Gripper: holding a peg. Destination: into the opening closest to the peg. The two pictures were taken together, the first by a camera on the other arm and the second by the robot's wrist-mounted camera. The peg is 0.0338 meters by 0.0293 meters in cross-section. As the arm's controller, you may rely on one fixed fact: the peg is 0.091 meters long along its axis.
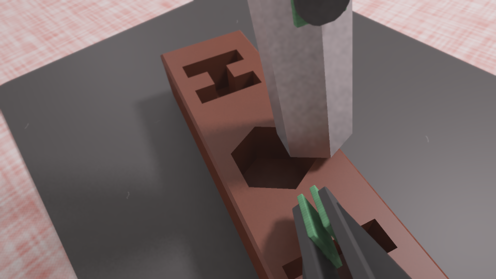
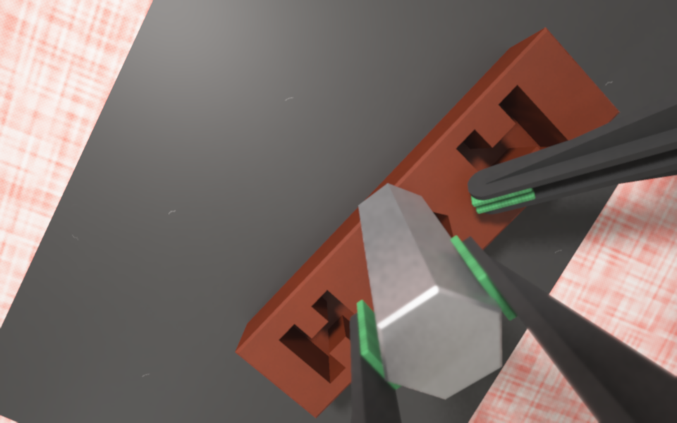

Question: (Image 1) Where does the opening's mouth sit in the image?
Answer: [273, 155]
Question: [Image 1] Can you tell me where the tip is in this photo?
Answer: [313, 134]
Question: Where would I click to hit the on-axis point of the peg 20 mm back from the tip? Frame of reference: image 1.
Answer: [309, 100]
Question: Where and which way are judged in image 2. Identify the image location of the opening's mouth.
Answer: [419, 244]
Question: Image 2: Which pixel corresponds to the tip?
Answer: [391, 217]
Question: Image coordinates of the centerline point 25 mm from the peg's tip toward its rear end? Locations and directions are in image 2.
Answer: [399, 238]
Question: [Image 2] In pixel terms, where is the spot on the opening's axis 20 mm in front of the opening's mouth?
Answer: [432, 255]
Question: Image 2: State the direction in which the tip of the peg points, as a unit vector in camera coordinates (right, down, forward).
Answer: [0.00, -0.33, 0.94]
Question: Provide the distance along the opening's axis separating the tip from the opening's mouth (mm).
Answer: 3.1
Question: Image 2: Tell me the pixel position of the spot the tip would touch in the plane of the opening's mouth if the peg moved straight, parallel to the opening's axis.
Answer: [390, 216]
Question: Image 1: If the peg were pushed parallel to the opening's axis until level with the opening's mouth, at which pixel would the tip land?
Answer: [312, 139]
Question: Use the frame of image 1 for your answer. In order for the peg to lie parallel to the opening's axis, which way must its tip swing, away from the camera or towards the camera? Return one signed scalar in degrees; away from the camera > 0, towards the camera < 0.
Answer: 6
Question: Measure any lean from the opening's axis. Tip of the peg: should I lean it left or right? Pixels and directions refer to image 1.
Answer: Left.
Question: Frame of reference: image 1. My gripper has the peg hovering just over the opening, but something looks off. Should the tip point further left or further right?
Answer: Further left.
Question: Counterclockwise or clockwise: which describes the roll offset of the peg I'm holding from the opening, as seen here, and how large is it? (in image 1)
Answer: Clockwise, 7°.
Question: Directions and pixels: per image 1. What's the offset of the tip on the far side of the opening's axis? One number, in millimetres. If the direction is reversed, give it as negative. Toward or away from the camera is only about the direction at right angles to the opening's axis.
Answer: 11.4
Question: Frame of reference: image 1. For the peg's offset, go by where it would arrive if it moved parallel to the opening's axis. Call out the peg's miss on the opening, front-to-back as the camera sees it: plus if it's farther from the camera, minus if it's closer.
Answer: +11.4 mm
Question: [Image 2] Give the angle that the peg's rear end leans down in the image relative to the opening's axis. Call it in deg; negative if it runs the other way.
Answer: 11
